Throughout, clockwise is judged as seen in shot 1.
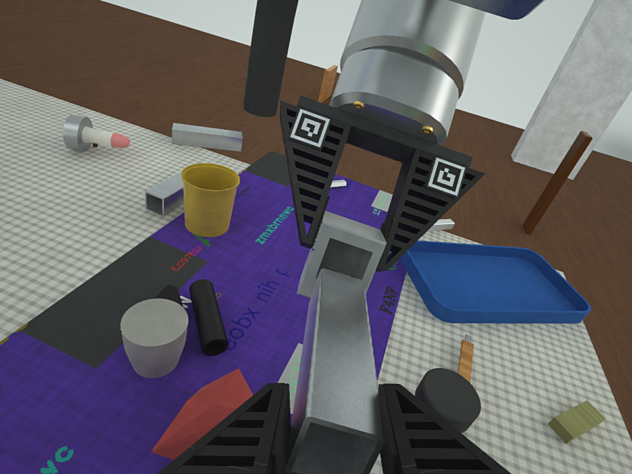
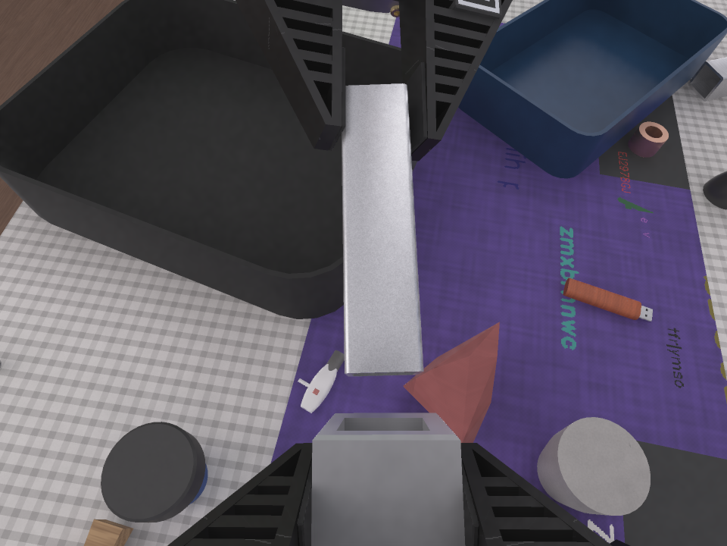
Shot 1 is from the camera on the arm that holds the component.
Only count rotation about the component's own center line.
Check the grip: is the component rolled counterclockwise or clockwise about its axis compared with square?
clockwise
